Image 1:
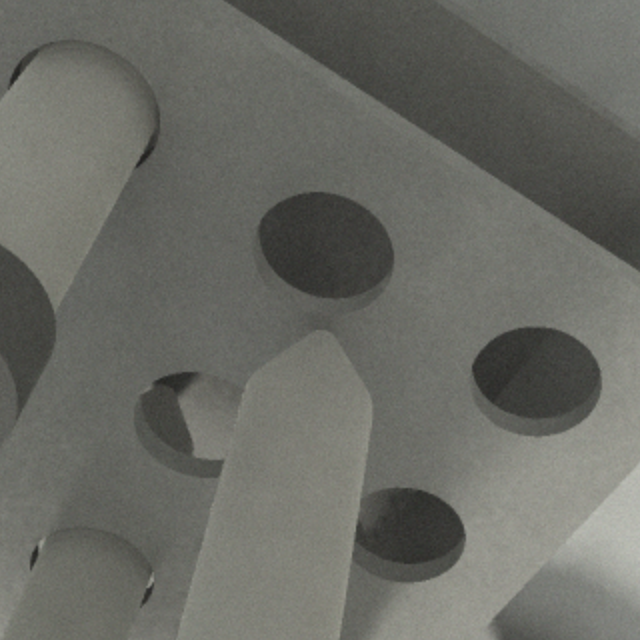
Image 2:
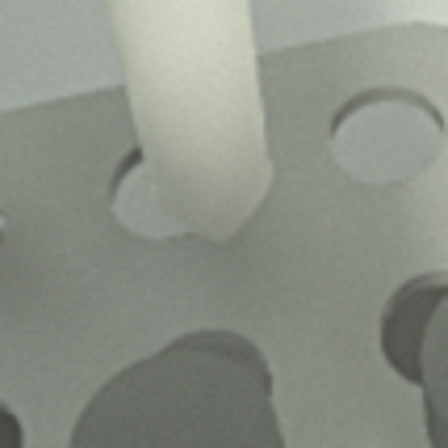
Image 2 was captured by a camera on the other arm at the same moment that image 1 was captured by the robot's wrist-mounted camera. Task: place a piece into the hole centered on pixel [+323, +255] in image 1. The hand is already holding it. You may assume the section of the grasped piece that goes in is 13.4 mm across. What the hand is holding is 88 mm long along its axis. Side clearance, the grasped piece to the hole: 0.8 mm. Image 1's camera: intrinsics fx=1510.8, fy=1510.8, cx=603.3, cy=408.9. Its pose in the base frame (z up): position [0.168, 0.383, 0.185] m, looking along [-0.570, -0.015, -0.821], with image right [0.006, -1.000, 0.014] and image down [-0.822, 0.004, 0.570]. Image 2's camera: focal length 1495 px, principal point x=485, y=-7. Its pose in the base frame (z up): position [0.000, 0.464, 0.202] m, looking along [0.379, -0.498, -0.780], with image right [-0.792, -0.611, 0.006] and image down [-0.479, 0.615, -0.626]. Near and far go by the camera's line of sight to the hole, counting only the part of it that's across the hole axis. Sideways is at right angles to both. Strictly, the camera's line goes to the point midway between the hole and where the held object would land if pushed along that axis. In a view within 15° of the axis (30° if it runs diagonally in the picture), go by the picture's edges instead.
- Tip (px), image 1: x=321, y=342
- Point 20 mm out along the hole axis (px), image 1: x=295, y=357
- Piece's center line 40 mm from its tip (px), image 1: x=268, y=597
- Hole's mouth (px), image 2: x=169, y=185
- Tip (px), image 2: x=221, y=229
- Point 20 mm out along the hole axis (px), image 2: x=141, y=91
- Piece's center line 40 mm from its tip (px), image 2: x=182, y=27
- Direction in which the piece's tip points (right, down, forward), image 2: [-0.04, 0.62, 0.78]
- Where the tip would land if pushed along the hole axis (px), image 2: x=222, y=235
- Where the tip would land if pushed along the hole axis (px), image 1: x=323, y=335
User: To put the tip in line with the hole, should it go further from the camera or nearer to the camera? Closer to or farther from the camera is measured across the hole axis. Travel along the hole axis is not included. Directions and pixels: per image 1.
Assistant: Nearer
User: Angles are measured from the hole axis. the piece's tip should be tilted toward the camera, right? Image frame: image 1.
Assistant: no
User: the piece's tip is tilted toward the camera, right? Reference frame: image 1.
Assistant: yes
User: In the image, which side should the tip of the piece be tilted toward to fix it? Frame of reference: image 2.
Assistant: Right
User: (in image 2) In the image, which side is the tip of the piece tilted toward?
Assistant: Left
